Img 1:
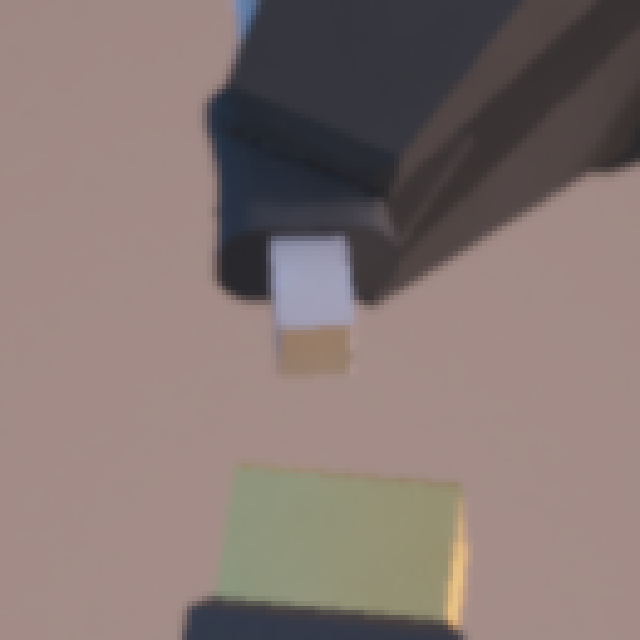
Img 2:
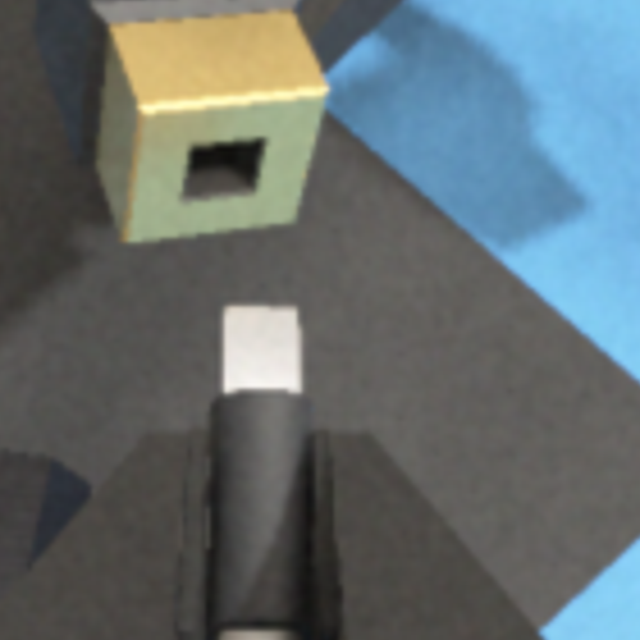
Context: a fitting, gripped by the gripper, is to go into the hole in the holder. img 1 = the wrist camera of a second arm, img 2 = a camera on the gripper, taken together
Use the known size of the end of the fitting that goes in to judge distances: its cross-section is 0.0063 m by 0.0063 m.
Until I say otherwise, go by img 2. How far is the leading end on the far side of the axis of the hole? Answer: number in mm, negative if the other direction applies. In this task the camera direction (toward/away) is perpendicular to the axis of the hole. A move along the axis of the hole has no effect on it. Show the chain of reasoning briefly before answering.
Img 2: leading end at (258, 322), hole at (223, 170)
Img 1: leading end at (315, 351), hole at (356, 511)
Let g be the gap along the axis, d the offset away from img 2's camera, and s the offset to the right in img 2
s ≈ -2.0 mm
In img 2 it looks 13.4 mm out along the axis: 0.76 g + 0.66 d + 0.01 s = 13.4
In img 1 it looks -5.2 mm across the axis (right is positive): -0.96 d + 0.27 s = -5.2
Solving: g = 13.4 mm, d = 4.9 mm
Final answer: 4.9
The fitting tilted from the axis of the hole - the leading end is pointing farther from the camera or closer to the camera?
closer
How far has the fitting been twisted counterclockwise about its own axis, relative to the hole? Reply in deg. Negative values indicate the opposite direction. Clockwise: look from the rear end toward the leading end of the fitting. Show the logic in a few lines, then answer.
Across its leading end, its midline runs from (223, 321) to (294, 323)
Matched to the hole, that would run from (223, 319) to (293, 325)
So it's rolled about 7° counterclockwise
Final answer: 7
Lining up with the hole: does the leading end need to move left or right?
right
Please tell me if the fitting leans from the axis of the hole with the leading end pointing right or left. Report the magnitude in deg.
right, 19°
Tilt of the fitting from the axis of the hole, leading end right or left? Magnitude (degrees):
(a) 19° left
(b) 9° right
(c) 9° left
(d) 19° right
d
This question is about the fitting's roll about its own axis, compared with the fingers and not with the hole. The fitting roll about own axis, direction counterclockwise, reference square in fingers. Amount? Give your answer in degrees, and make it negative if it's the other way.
-4
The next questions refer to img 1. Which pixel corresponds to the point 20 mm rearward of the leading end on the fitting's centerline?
(297, 182)
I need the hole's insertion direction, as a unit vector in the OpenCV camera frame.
[-0.14, 0.95, -0.27]
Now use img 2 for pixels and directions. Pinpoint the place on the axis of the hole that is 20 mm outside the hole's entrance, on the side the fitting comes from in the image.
(291, 341)
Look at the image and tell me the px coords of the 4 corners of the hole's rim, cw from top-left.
(192, 147), (263, 140), (252, 192), (184, 200)
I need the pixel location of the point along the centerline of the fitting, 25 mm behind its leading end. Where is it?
(258, 598)
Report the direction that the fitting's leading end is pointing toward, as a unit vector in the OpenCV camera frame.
[0.00, -0.92, 0.40]
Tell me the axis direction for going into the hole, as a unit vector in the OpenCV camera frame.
[-0.29, -0.79, 0.54]
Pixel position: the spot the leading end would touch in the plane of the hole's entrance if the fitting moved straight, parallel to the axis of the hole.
(215, 210)
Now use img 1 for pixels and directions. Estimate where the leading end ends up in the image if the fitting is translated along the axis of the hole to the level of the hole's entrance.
(292, 505)
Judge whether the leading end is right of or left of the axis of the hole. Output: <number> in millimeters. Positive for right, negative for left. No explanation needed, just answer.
-5.2
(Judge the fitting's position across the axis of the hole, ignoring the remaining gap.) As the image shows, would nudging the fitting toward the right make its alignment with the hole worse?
No
